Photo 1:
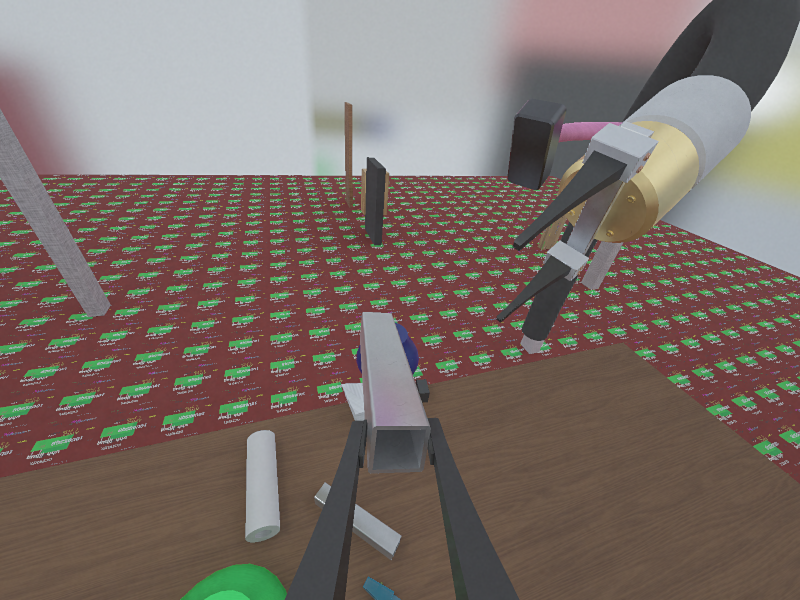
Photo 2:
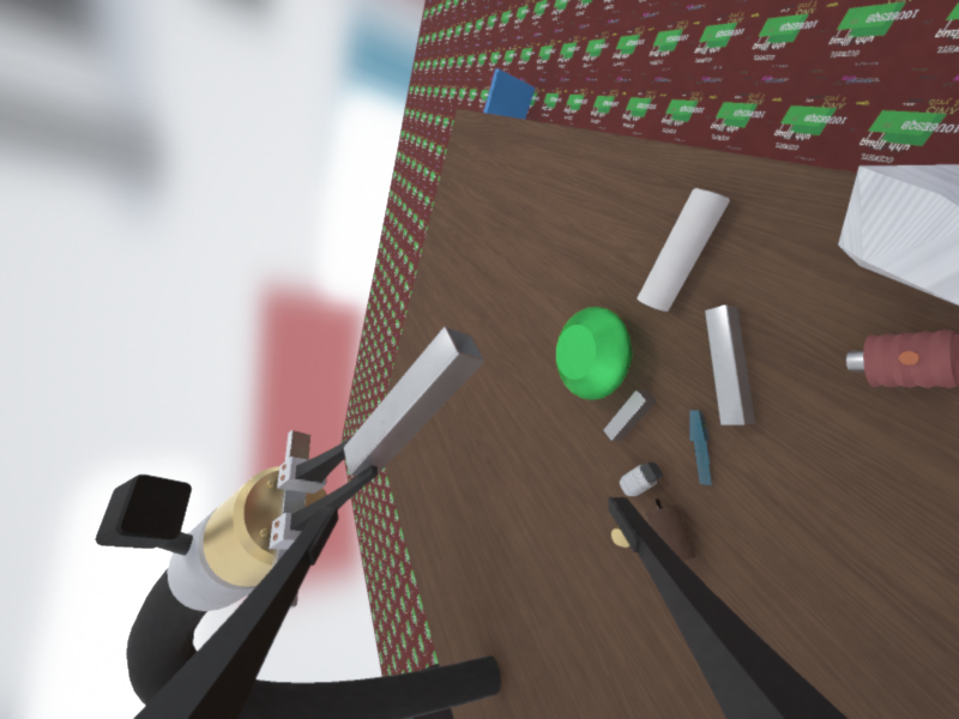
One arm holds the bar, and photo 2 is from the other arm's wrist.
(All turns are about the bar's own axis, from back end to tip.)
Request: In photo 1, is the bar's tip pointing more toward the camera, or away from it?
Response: Away
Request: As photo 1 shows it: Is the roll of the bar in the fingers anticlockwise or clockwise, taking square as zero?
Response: Clockwise
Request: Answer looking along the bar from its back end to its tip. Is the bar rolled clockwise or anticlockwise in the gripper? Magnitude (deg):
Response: 8 deg clockwise
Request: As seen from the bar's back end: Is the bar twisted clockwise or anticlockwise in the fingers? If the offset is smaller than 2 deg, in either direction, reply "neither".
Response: Clockwise
